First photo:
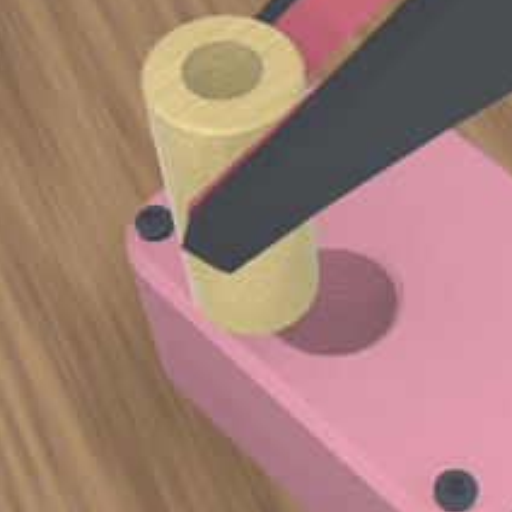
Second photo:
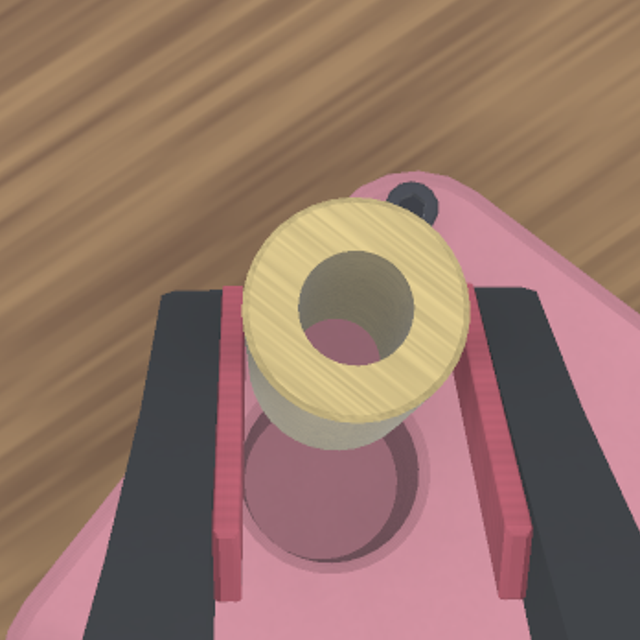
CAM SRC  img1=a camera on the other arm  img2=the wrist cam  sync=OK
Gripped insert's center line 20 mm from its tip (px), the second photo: [347, 330]
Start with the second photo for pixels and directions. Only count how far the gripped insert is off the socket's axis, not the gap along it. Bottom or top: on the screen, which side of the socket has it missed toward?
top
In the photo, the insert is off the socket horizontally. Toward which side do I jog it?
The left side
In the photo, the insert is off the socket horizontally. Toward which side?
The right side
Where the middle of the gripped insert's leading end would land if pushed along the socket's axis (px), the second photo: [335, 362]
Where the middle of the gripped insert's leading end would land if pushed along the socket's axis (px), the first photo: [254, 282]
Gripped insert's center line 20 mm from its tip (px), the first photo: [235, 158]
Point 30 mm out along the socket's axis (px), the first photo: [321, 95]
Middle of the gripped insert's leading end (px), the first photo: [254, 282]
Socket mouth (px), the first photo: [331, 295]
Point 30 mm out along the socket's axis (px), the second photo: [347, 451]
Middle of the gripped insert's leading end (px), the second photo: [335, 362]
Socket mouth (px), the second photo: [329, 471]
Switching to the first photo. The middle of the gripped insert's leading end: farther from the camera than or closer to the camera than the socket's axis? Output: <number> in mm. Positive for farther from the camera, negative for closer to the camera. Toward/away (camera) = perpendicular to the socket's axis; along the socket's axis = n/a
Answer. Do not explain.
2.9
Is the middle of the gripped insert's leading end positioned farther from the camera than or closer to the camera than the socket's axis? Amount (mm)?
2.9 mm farther
